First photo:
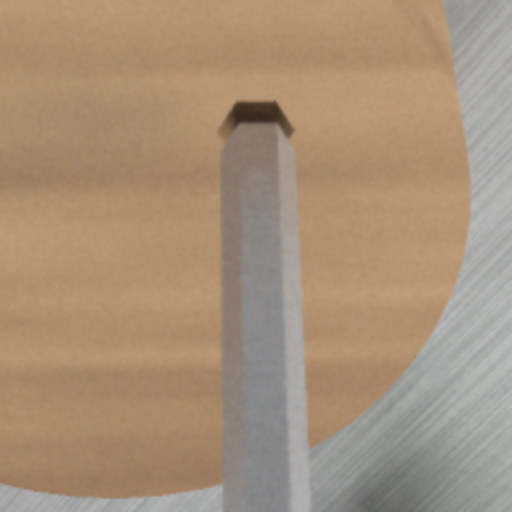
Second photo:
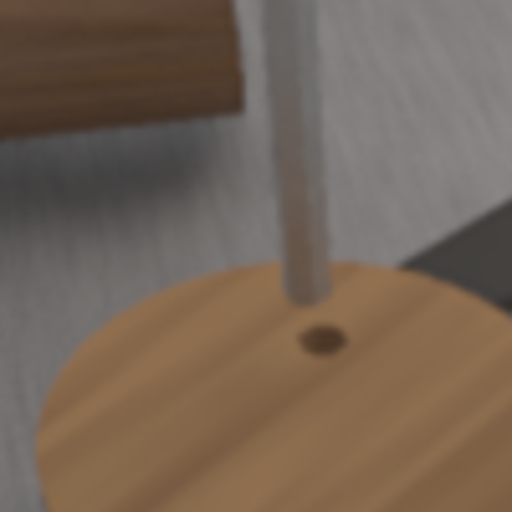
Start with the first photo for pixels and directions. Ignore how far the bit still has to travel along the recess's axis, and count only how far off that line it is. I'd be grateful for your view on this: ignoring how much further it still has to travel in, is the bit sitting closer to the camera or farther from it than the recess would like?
closer
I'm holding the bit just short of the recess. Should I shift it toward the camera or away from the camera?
I should shift it away from the camera.
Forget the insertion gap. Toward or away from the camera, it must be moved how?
Away from the camera
